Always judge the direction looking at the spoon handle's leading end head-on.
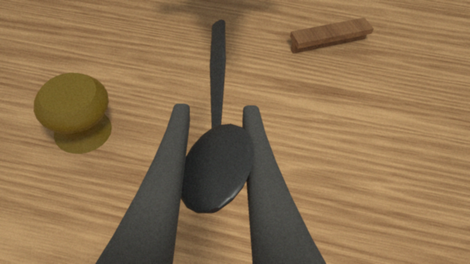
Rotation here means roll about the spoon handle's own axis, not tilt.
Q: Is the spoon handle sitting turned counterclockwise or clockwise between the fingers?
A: Clockwise
